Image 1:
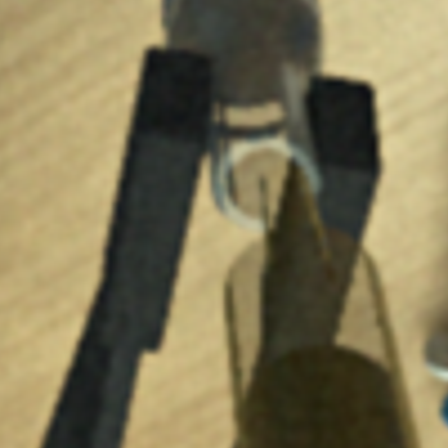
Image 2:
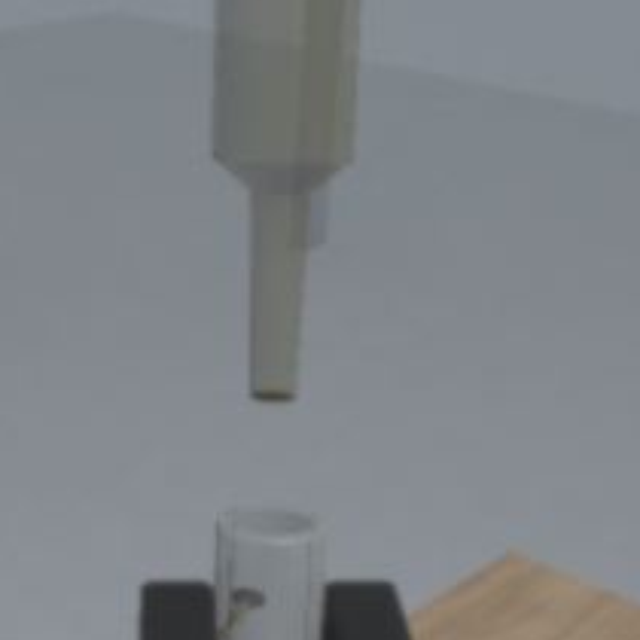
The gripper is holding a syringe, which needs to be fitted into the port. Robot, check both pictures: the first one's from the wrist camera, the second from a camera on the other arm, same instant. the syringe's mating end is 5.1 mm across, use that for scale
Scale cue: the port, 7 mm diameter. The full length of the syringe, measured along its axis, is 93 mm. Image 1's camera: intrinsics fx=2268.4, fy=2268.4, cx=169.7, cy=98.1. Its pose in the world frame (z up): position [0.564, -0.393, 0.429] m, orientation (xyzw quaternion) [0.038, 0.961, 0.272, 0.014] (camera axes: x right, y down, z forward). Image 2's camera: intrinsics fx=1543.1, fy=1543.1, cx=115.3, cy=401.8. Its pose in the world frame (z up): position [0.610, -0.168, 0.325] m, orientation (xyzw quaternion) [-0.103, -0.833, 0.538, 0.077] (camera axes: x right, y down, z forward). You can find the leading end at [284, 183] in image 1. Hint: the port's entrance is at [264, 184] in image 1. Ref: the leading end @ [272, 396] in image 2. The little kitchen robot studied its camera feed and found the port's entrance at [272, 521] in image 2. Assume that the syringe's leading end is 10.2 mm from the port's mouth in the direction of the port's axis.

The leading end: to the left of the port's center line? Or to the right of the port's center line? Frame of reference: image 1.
right
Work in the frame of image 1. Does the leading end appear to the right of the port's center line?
yes
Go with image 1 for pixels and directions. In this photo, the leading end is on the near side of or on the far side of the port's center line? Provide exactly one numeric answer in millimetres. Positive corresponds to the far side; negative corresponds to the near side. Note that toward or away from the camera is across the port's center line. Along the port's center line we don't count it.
-4.4
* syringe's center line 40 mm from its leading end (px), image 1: [323, 420]
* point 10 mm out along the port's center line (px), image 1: [271, 231]
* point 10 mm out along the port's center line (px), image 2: [276, 411]
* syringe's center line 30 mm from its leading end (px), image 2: [285, 52]
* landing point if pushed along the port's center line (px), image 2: [268, 505]
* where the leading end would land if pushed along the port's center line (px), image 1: [277, 136]
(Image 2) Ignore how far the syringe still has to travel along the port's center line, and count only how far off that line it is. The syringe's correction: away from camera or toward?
Toward the camera.
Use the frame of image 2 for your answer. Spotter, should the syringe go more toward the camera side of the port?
Yes
